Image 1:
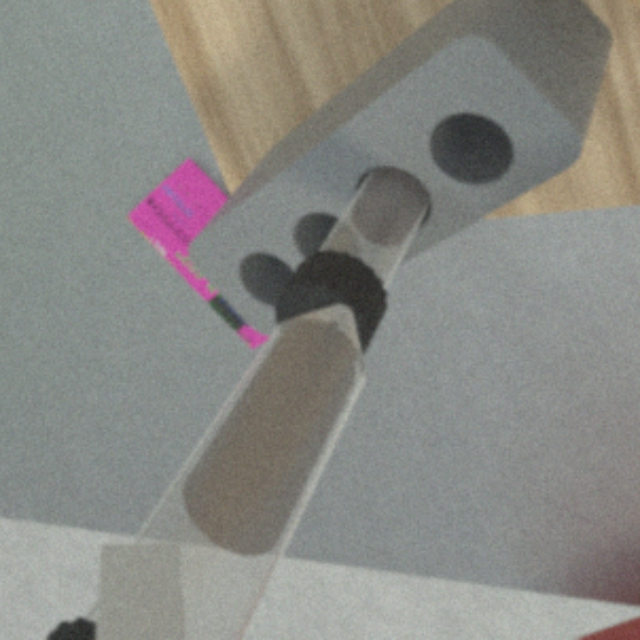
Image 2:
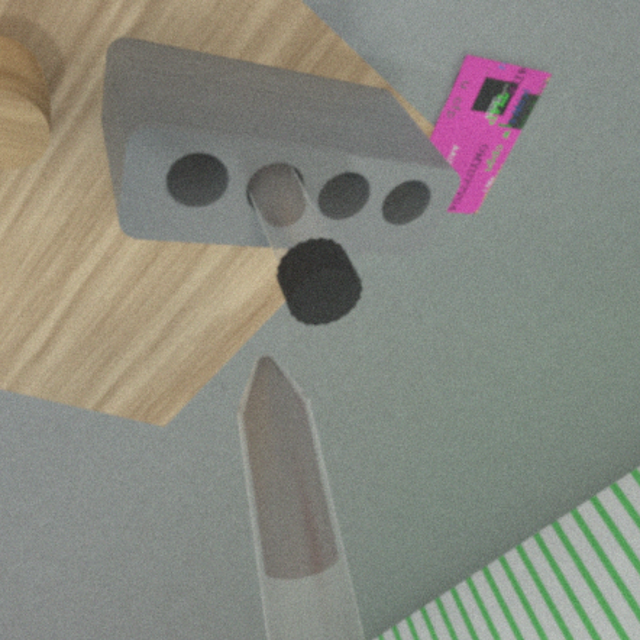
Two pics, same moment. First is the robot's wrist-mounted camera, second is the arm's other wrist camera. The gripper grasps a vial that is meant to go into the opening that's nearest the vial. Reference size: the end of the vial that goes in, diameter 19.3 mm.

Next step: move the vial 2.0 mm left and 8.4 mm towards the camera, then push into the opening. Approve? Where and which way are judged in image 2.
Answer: No. Tilt the vial's back end 7° right, pivoting on its leading end. Then make that move, and slide it straight in.
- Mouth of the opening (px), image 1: (469, 150)
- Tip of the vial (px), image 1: (341, 314)
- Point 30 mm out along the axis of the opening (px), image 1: (441, 207)
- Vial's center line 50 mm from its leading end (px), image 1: (252, 473)
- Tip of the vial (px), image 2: (264, 358)
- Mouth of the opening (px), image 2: (198, 182)
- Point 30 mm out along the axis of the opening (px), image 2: (215, 234)
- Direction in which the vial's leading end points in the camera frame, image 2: [-0.20, -0.75, 0.63]
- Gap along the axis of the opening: 78.1 mm
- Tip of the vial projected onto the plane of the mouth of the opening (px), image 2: (210, 199)
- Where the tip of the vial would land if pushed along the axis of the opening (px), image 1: (437, 143)
